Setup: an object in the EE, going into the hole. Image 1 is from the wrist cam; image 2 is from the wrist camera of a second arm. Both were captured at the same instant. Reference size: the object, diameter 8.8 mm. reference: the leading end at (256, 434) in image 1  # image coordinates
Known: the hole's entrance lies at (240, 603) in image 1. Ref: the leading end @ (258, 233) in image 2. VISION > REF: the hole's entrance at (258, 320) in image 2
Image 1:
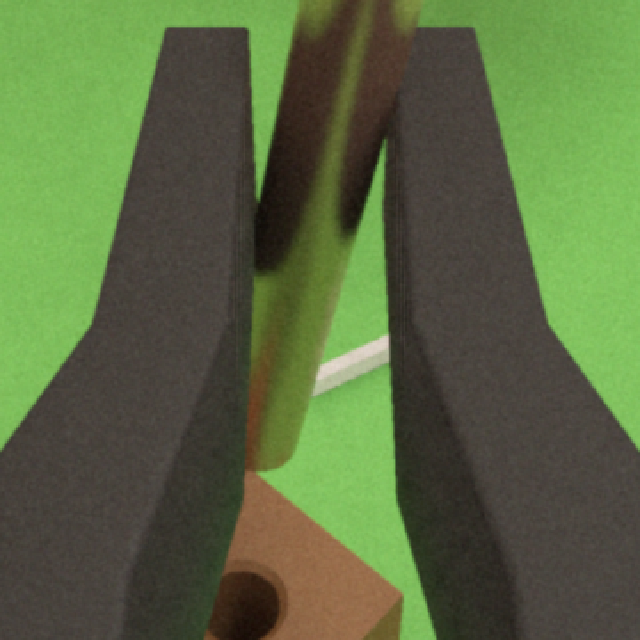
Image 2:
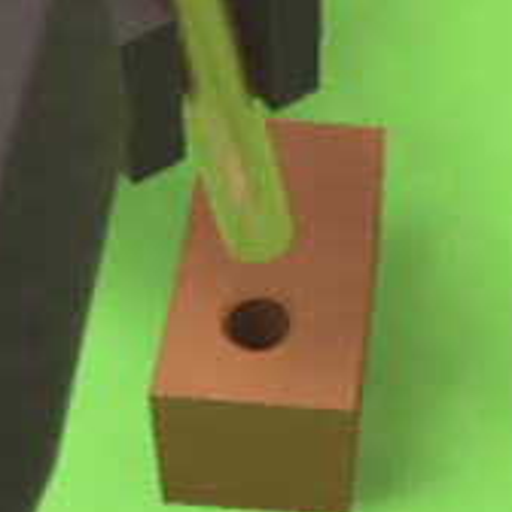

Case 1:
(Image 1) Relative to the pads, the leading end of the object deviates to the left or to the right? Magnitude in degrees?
Left, 10°
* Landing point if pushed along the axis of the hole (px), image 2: (262, 351)
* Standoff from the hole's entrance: 26 mm
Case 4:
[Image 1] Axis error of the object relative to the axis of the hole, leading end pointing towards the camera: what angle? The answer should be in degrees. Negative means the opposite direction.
-2
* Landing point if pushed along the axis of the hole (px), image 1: (263, 565)
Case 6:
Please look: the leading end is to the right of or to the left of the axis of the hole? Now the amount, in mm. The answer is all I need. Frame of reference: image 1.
Right, 3 mm
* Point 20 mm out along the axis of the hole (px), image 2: (254, 231)
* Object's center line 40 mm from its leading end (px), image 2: (195, 29)
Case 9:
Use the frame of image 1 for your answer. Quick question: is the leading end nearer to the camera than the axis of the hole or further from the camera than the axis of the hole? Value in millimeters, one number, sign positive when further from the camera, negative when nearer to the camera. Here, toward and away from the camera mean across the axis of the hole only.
4
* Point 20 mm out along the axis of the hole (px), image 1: (231, 508)
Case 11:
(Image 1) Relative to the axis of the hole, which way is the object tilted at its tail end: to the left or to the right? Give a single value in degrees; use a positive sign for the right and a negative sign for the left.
10
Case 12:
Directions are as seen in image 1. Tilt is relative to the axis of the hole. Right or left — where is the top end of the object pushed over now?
It is pushed over to the right.
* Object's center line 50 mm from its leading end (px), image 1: (346, 60)
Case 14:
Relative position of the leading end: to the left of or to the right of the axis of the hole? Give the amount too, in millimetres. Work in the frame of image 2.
0 mm
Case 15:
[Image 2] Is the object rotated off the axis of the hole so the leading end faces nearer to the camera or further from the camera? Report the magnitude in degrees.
Further, 5°
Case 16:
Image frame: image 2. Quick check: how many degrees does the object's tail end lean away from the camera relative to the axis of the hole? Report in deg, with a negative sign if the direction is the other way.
-5
